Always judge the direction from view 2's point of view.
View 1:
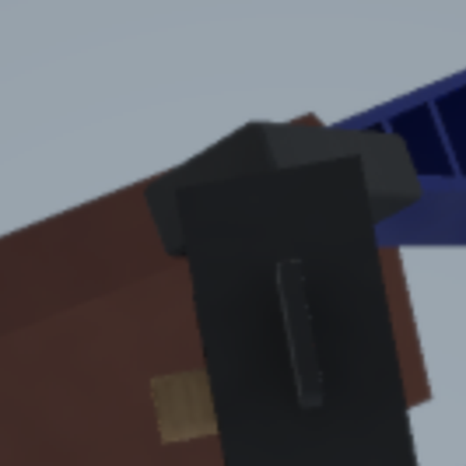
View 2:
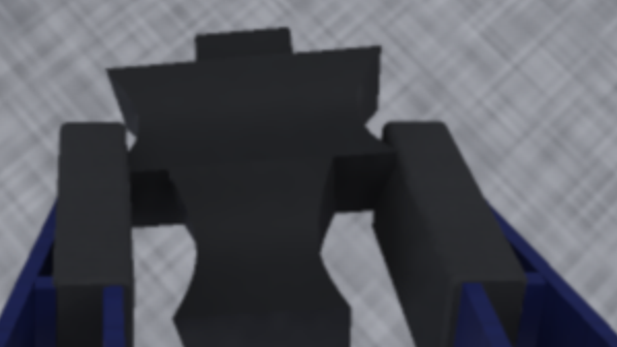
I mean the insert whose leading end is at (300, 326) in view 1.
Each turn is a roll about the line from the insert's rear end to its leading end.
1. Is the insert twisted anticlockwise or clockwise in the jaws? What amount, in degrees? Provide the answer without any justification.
10.2 degrees anticlockwise
